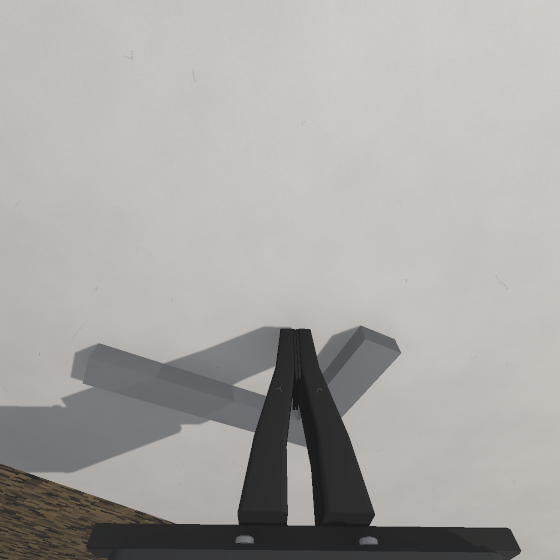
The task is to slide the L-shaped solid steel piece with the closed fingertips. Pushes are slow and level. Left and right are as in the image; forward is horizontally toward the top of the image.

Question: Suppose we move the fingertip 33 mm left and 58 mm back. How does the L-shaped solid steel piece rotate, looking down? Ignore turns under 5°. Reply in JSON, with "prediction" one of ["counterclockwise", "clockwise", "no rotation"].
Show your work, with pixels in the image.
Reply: The push goes from (294, 345) to (236, 417).
In the image, it goes mostly down.
The center of mass is at (257, 394).
The push's line passes through the center of mass.
Pushing down, through the center of mass, slides it with almost no turn.
Answer: {"prediction": "no rotation"}

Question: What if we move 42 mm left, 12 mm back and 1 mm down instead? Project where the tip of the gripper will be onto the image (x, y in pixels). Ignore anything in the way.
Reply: (213, 361)
